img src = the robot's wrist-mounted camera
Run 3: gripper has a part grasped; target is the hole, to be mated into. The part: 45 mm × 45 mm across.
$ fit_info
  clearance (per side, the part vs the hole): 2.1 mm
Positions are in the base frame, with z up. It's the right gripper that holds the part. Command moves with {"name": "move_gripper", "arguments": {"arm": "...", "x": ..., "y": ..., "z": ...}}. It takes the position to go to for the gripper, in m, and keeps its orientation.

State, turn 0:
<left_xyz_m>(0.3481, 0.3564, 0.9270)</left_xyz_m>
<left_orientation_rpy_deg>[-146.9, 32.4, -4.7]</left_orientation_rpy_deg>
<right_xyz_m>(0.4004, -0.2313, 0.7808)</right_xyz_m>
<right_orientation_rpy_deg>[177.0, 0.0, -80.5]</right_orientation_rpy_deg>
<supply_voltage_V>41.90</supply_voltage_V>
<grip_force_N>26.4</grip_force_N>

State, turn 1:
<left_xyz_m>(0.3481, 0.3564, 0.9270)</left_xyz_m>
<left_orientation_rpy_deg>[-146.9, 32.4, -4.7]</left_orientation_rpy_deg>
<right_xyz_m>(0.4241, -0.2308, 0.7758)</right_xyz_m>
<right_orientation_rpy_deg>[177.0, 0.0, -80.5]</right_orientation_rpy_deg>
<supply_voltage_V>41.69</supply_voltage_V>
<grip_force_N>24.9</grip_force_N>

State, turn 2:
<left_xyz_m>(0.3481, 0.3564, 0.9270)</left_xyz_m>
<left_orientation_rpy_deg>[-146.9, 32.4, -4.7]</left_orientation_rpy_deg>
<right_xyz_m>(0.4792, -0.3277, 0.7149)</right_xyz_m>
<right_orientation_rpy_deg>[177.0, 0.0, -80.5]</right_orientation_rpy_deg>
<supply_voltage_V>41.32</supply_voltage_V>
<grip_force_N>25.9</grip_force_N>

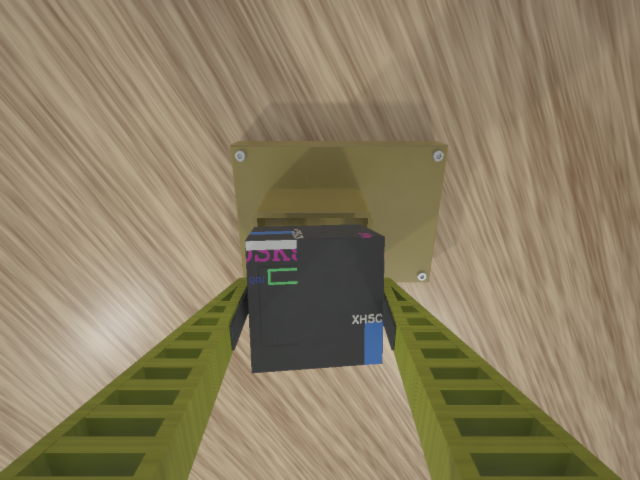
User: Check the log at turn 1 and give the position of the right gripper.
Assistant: (0.4241, -0.2308, 0.7758)
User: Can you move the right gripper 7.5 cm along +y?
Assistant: {"name": "move_gripper", "arguments": {"arm": "right", "x": 0.4792, "y": -0.2527, "z": 0.7149}}
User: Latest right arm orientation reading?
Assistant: [177.0, 0.0, -80.5]
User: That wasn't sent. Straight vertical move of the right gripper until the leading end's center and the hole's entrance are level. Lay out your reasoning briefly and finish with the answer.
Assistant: Now at (0.4792, -0.3277, 0.7149)
Move by (0.0000, 0.0000, -0.0117)
x: 0.4792 + 0.0000 = 0.4792
y: -0.3277 + 0.0000 = -0.3277
z: 0.7149 - 0.0117 = 0.7032
Answer: {"name": "move_gripper", "arguments": {"arm": "right", "x": 0.4792, "y": -0.3277, "z": 0.7032}}
